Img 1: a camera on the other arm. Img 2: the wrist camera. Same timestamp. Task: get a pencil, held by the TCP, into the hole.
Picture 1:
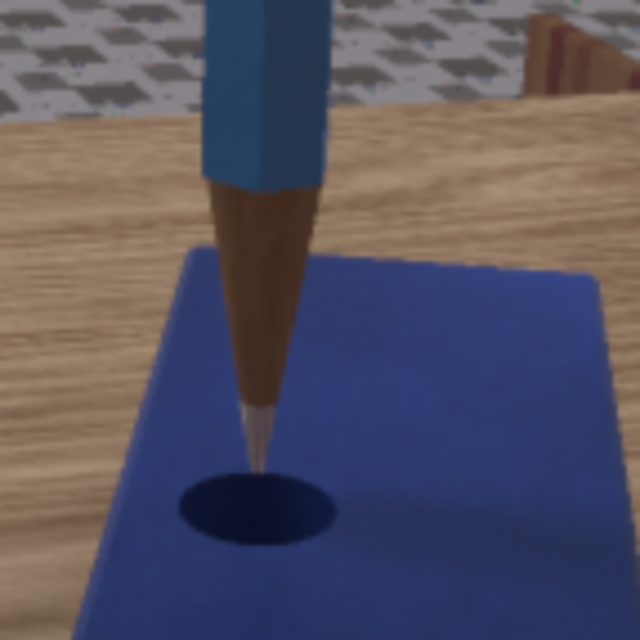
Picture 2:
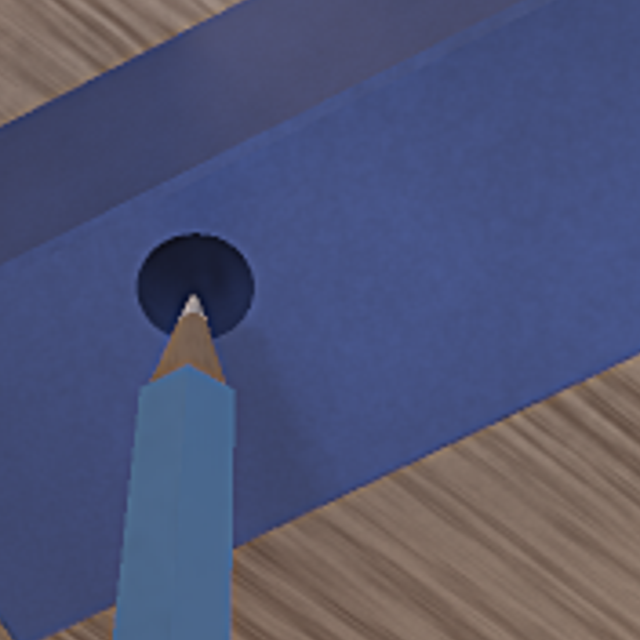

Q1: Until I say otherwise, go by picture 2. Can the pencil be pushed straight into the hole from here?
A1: Yes. It's lined up and straight, so push it straight in.
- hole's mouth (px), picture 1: (257, 508)
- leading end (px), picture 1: (257, 469)
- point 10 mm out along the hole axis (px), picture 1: (262, 385)
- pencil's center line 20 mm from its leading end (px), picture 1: (263, 211)
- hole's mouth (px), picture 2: (195, 287)
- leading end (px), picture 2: (193, 300)
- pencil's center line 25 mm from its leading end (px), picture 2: (186, 424)
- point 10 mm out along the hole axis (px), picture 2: (193, 332)
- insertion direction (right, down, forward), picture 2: [-0.01, -0.29, 0.96]
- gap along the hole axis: 3 mm
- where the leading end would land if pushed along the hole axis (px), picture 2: (194, 286)
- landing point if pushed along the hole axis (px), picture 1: (255, 508)
